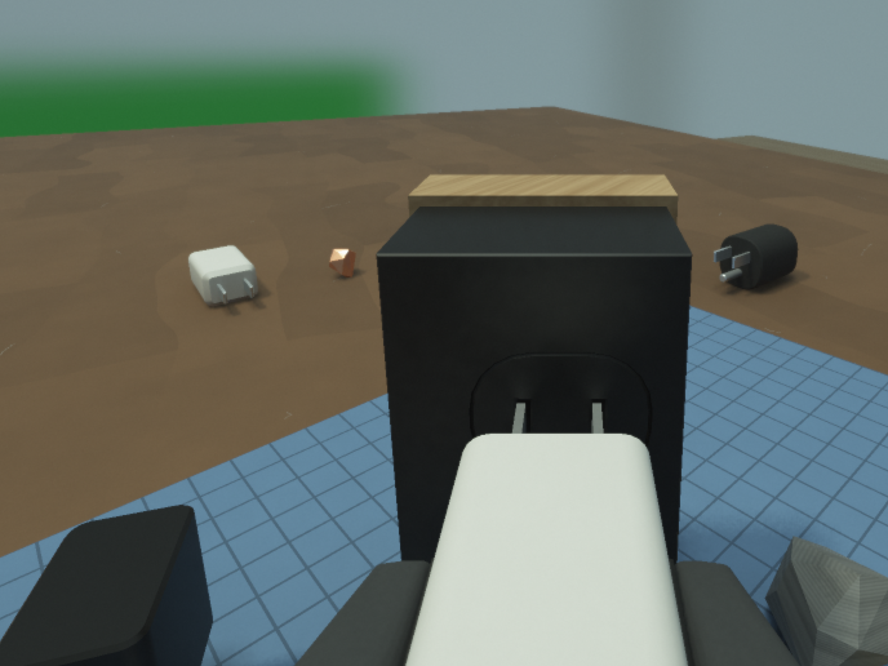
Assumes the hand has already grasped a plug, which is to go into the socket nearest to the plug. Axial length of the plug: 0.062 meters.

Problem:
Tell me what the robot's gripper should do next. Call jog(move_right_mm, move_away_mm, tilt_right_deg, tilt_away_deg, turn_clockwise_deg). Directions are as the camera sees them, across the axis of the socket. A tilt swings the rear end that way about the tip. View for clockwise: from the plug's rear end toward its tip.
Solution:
jog(0.3, 0.2, 0, 0, 0)

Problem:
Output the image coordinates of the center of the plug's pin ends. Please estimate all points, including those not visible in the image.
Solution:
(559, 418)

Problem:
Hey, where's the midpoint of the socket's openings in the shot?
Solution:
(560, 419)

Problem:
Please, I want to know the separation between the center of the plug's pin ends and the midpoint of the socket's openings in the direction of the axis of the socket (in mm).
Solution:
0.2 mm

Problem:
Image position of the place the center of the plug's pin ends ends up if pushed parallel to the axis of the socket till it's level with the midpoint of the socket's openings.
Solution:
(559, 417)
